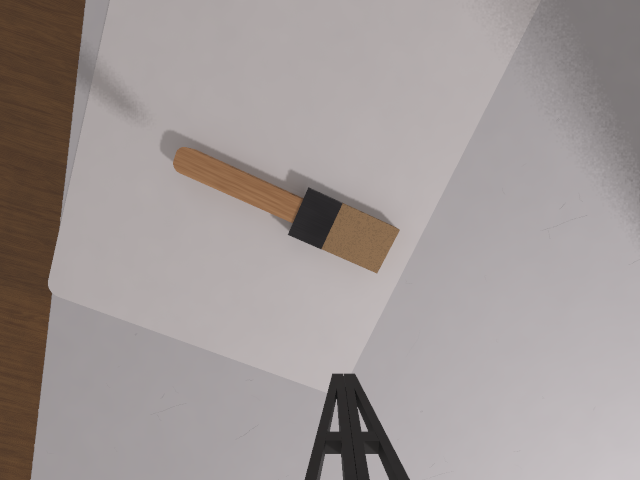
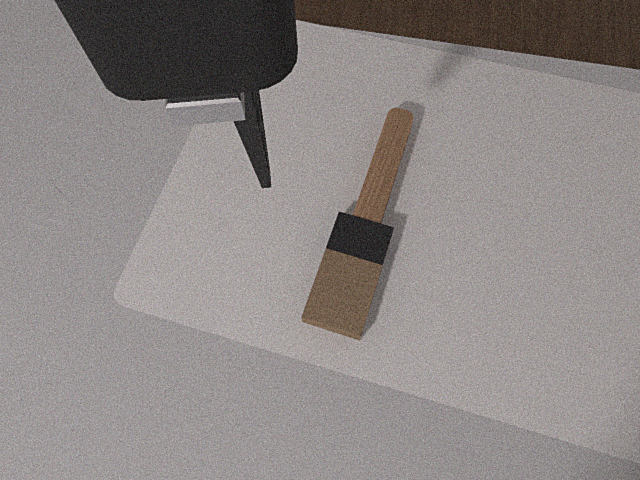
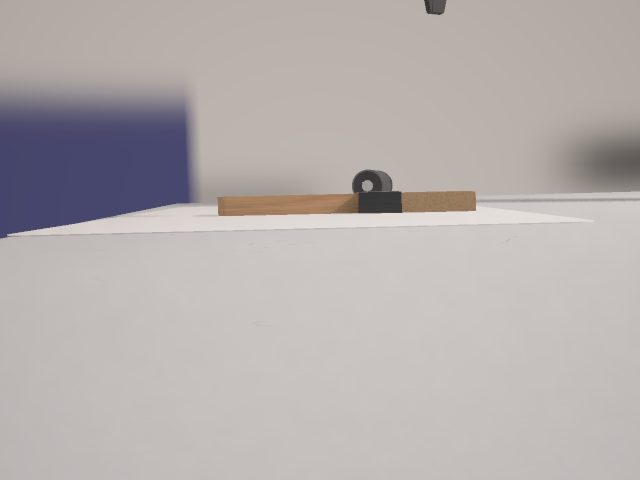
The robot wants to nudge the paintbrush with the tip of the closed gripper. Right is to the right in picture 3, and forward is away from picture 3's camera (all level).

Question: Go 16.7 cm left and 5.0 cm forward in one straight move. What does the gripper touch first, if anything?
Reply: Nothing
